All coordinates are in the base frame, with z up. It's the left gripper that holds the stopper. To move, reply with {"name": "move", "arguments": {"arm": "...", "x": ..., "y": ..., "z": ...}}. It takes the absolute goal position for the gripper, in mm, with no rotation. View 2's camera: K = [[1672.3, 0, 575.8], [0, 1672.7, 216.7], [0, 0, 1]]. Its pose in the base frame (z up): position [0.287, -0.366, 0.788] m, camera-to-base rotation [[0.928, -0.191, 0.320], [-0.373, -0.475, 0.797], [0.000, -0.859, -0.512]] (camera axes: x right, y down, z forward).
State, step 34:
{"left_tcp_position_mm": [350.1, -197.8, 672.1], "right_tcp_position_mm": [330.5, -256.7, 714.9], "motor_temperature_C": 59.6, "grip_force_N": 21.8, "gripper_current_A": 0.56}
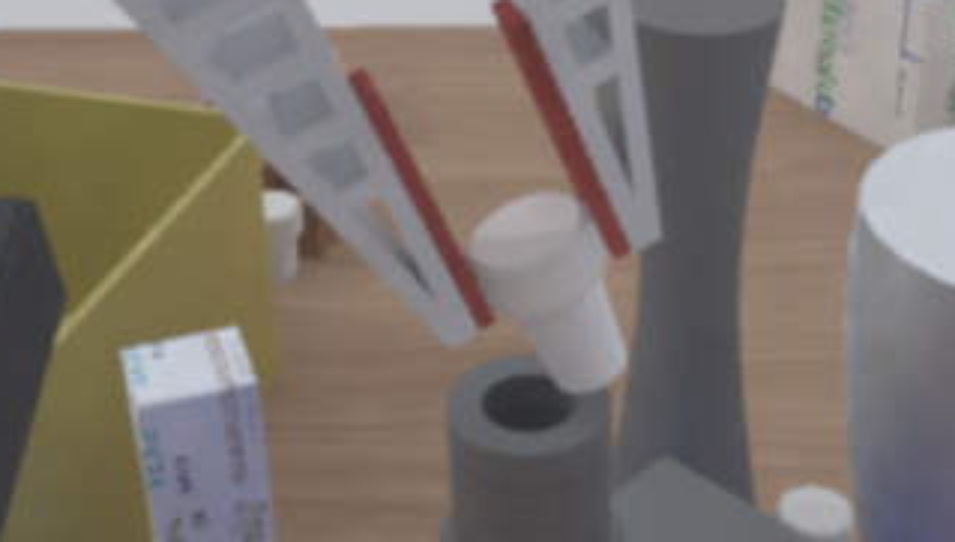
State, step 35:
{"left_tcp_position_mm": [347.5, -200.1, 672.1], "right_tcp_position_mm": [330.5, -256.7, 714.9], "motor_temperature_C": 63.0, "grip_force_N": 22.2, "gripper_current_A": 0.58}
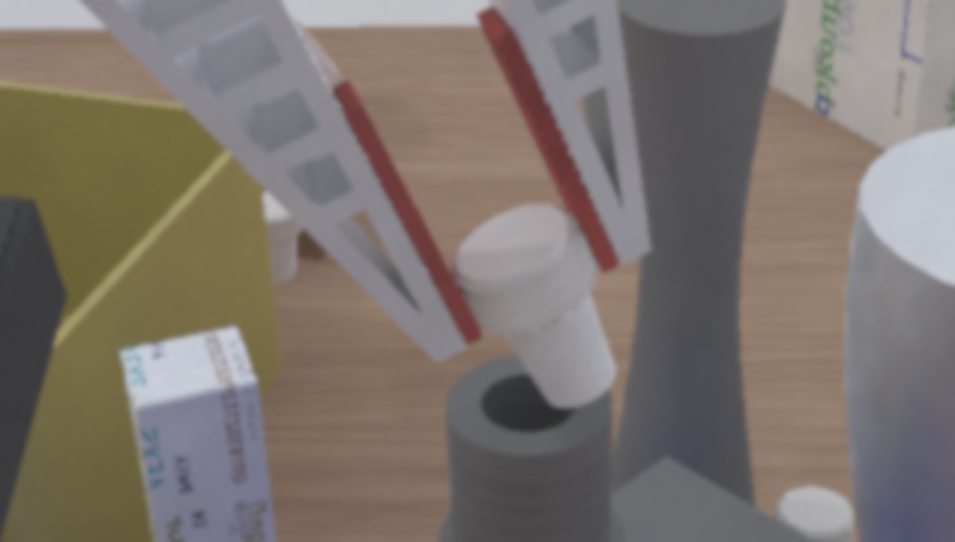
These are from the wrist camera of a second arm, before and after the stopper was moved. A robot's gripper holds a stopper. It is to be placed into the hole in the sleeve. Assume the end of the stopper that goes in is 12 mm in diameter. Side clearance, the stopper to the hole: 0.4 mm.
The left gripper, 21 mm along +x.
{"name": "move", "arguments": {"arm": "left", "x": 368.5, "y": -200.1, "z": 672.1}}
